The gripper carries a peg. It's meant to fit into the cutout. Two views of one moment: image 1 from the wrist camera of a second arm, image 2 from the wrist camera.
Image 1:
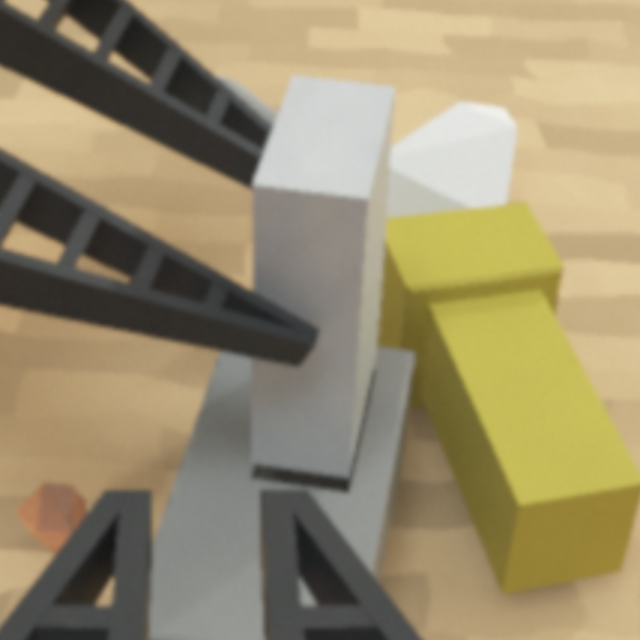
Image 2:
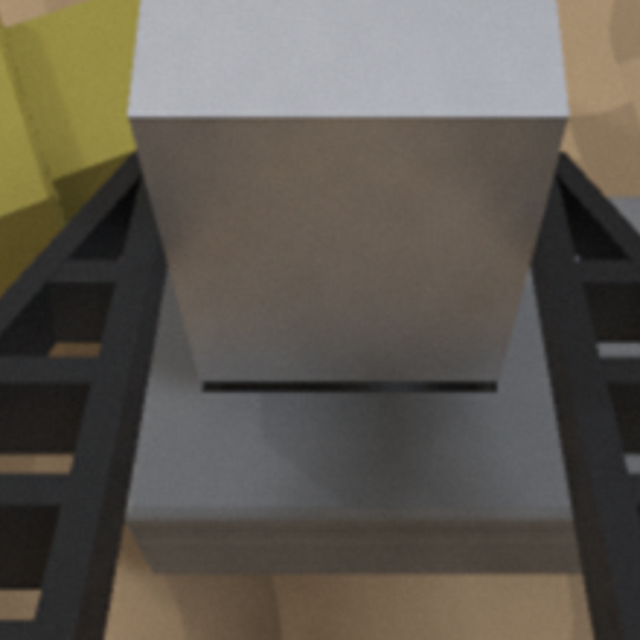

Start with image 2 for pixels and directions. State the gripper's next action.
It's lined up and straight, so guide it straight in.
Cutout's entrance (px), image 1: (315, 421)
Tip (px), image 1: (316, 407)
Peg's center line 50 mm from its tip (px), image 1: (325, 202)
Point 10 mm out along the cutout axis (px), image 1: (317, 385)
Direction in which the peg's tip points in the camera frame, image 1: [0.01, 0.79, 0.61]
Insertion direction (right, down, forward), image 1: [0.02, 0.79, 0.61]
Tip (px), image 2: (349, 304)
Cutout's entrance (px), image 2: (349, 316)
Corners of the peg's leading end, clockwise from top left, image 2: (209, 233), (489, 233), (499, 380), (199, 380)
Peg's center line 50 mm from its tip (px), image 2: (348, 104)
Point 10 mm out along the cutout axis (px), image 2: (349, 285)
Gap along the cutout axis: 4.1 mm
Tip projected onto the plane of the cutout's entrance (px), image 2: (349, 316)
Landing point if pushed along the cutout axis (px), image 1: (315, 421)
